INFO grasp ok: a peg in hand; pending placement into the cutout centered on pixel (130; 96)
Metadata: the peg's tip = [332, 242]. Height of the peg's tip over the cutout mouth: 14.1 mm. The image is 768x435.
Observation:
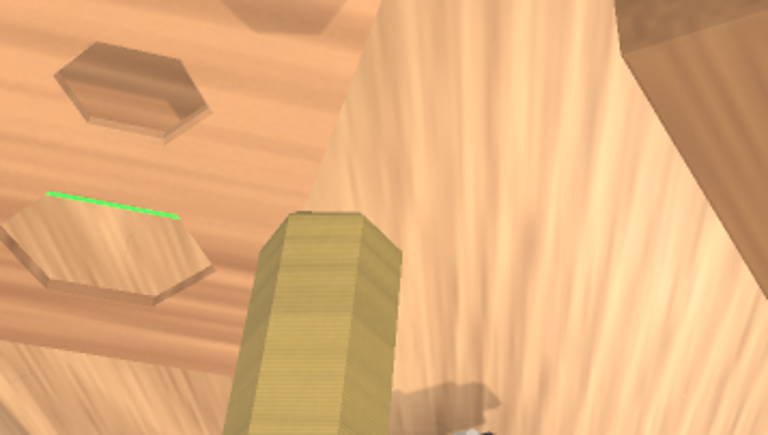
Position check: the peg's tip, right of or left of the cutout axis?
right
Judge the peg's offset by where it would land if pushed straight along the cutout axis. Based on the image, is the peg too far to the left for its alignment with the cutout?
No
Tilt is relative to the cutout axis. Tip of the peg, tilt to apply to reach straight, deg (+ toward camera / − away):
1.9°
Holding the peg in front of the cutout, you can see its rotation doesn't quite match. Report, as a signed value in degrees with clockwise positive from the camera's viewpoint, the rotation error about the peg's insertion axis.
-17.3 degrees
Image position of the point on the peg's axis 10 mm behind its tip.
[319, 334]
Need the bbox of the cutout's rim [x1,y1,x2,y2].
[55, 46, 203, 140]
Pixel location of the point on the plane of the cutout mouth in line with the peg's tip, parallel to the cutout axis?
[348, 132]
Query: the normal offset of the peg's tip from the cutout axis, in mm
24.4
